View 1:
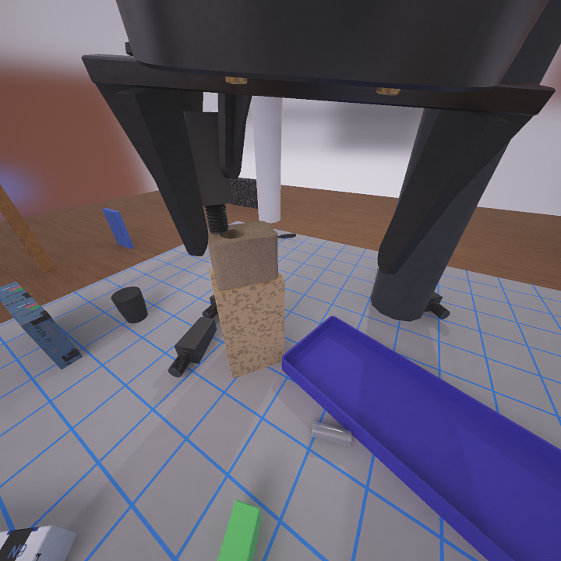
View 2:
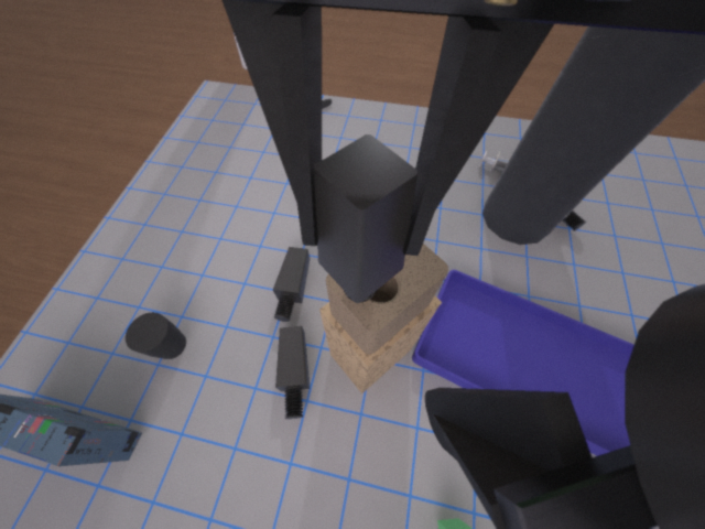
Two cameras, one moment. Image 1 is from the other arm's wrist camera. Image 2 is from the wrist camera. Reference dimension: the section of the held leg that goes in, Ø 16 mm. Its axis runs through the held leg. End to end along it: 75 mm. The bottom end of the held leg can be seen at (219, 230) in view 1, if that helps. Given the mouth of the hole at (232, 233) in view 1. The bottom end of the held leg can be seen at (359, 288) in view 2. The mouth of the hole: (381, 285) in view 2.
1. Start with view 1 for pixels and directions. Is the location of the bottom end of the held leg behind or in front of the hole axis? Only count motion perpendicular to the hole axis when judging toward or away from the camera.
behind

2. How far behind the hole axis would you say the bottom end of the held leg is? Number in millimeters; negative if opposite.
3.7

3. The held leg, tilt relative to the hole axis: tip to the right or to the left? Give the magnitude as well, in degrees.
0 deg

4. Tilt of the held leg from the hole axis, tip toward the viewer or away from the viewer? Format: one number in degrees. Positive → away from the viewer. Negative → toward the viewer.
0

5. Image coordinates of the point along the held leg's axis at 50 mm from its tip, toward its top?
(207, 159)

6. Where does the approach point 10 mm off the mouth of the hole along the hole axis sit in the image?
(231, 221)

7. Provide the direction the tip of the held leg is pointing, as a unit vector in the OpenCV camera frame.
[0.00, 0.83, 0.56]

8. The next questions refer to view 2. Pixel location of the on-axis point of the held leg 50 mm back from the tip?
(362, 224)

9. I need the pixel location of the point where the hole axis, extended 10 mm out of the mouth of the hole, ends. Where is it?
(382, 275)

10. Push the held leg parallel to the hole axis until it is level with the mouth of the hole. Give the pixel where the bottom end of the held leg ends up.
(359, 290)

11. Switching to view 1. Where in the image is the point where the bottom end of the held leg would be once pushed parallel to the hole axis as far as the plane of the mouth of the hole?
(219, 233)

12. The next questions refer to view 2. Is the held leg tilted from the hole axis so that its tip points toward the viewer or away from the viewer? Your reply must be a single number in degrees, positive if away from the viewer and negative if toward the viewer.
0

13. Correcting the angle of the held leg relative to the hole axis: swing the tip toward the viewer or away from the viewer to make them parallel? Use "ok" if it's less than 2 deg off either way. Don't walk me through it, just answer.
ok
